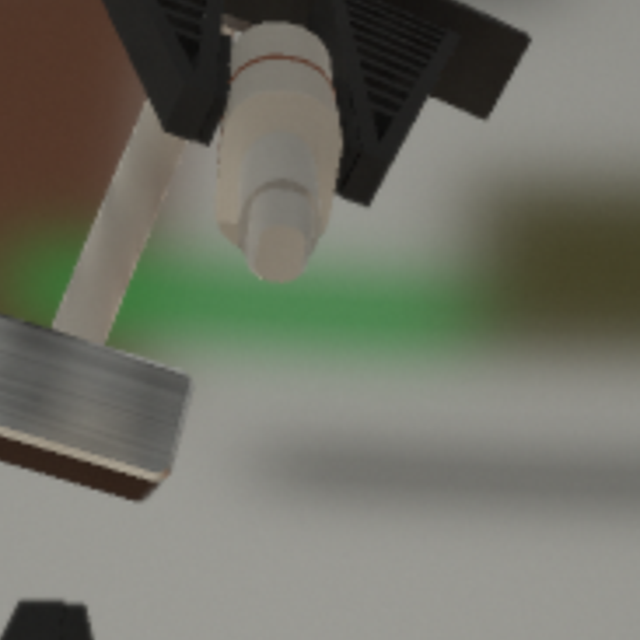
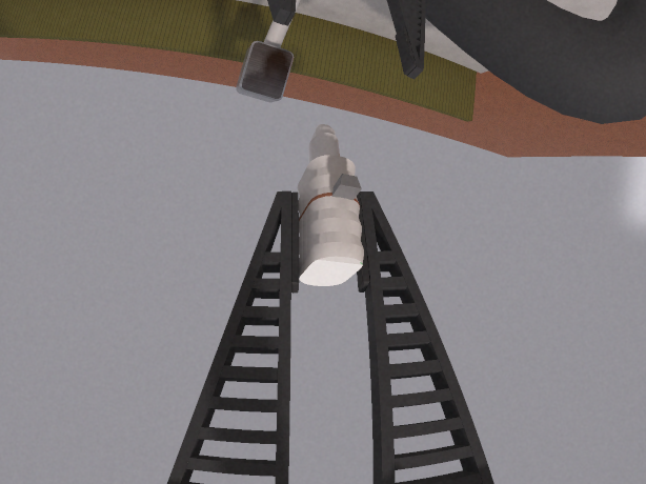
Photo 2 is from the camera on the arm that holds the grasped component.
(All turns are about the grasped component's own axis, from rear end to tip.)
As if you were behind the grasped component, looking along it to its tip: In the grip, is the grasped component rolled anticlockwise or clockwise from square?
clockwise
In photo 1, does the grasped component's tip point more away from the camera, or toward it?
toward
